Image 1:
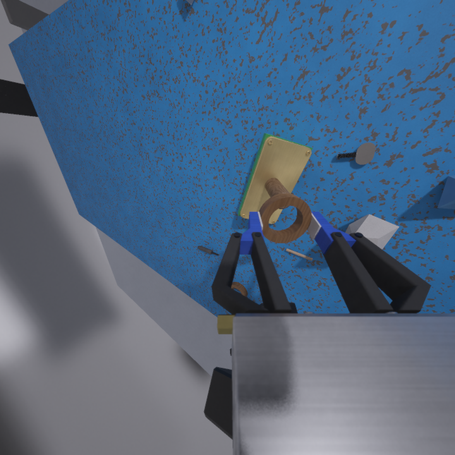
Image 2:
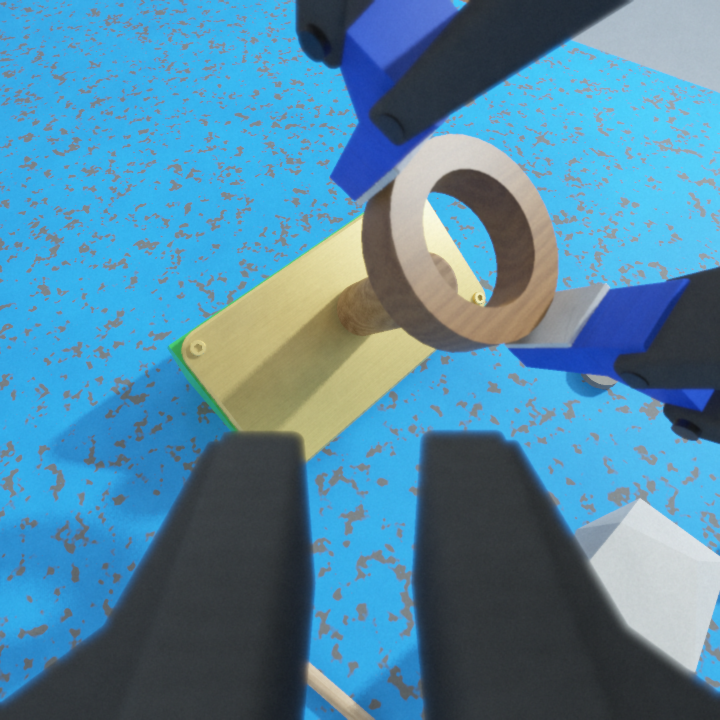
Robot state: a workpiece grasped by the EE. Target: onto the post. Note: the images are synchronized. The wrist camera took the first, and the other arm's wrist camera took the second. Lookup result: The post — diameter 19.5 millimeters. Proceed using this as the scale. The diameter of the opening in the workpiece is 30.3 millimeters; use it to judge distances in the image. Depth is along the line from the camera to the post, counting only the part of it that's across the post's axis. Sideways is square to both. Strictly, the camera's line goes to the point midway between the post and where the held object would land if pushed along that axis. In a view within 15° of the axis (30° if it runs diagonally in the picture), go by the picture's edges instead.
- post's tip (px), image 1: [283, 202]
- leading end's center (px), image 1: [281, 216]
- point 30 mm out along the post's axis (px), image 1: [294, 217]
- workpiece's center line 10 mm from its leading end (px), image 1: [284, 221]
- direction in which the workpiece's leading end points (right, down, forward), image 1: [-0.03, -0.45, 0.89]
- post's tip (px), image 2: [432, 284]
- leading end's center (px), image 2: [446, 255]
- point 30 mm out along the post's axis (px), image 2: [502, 260]
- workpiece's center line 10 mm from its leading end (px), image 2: [476, 240]
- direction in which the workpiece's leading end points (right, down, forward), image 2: [-0.47, 0.16, 0.87]
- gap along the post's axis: 22.0 mm
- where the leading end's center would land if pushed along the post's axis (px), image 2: [402, 274]
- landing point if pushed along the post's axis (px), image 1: [275, 205]
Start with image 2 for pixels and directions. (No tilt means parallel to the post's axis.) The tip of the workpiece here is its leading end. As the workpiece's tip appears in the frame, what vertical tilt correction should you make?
Tip tilted up
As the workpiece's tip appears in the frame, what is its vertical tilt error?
Tip tilted down
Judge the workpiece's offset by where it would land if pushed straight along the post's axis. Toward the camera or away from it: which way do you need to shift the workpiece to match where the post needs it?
Away
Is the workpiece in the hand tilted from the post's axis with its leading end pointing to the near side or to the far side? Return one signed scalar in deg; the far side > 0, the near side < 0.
-8
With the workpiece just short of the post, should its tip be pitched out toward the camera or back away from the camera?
Back away from the camera
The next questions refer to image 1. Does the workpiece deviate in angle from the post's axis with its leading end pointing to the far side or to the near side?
far side
